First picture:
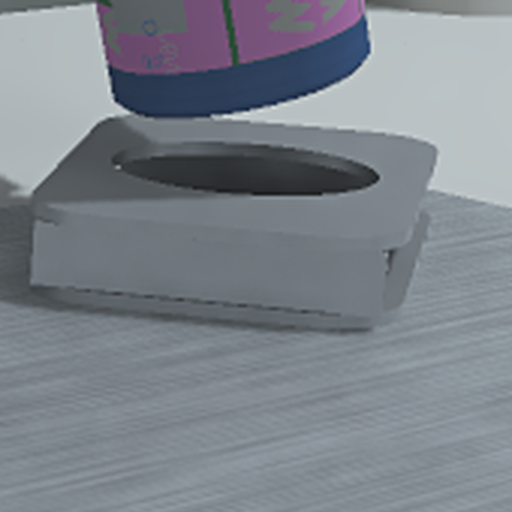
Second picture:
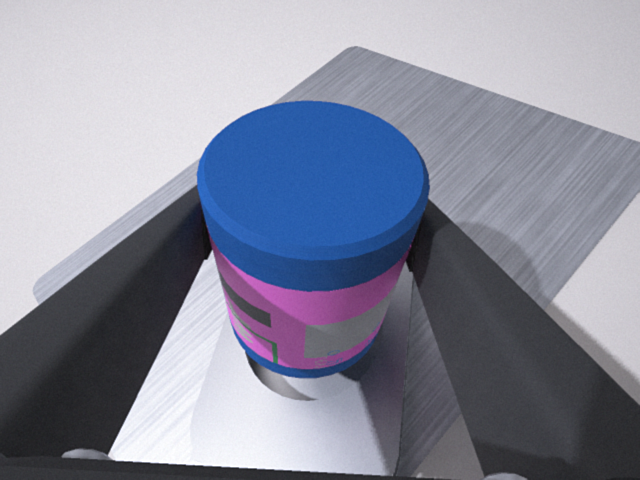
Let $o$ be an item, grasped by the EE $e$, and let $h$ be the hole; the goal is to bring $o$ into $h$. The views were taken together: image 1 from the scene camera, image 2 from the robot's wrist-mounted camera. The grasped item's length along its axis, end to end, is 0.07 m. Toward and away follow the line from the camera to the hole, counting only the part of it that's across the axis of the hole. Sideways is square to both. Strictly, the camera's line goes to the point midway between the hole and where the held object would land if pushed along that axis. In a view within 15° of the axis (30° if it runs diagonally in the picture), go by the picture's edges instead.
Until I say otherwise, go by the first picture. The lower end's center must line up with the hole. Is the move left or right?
right
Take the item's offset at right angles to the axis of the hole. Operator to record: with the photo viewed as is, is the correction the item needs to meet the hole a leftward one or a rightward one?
Rightward
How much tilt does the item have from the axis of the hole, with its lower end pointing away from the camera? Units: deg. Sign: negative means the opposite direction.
+5.2
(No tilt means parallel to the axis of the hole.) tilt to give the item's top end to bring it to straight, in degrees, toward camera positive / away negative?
-5.2°
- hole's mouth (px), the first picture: (244, 167)
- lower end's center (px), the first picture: (242, 80)
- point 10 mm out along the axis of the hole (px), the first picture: (248, 122)
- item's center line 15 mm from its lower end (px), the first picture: (231, 13)
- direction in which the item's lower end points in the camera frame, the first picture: [0.21, 0.89, 0.41]
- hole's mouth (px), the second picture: (311, 326)
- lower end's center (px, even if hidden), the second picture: (306, 306)
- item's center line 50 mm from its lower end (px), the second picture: (311, 216)
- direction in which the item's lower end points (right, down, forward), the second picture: [-0.04, 0.63, 0.78]
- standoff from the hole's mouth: 18.9 mm
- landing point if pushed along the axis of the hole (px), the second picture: (316, 326)
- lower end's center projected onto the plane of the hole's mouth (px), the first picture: (235, 167)
